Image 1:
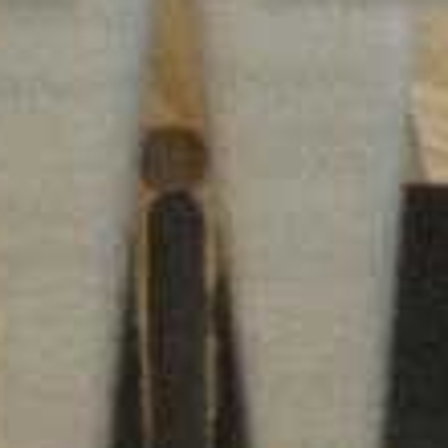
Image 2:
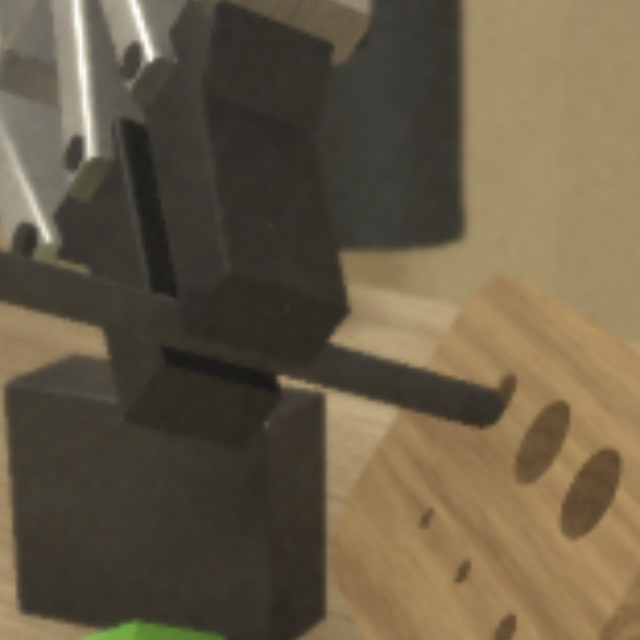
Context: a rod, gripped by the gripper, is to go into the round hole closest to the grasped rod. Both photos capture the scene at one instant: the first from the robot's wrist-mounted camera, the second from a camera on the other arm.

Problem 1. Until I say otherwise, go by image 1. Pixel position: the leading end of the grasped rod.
(175, 198)
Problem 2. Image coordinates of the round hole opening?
(171, 163)
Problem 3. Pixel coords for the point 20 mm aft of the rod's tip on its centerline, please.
(178, 399)
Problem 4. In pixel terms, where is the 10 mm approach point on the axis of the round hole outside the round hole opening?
(176, 236)
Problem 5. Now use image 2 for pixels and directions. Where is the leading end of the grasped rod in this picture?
(499, 412)
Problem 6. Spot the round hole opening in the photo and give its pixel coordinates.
(499, 397)
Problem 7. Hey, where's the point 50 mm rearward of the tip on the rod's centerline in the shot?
(113, 307)
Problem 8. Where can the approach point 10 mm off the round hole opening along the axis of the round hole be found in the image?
(431, 360)
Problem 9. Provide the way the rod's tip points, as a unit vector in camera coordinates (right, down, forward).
[0.75, 0.18, 0.64]
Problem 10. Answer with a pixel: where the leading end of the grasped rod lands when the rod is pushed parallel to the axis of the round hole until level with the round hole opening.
(501, 413)
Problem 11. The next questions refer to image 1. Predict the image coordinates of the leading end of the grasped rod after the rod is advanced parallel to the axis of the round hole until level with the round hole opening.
(175, 196)
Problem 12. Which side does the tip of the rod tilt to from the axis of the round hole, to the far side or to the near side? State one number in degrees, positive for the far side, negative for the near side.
-16.0
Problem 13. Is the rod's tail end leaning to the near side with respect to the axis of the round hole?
no
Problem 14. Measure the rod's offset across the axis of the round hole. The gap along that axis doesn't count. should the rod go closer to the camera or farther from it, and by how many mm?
closer to the camera, 3.1 mm
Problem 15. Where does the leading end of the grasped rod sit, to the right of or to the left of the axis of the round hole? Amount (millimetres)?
right, 0.1 mm
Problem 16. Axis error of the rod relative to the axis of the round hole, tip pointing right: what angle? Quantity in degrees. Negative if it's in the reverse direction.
3.0
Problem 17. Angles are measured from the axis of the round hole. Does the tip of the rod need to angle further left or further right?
Further left
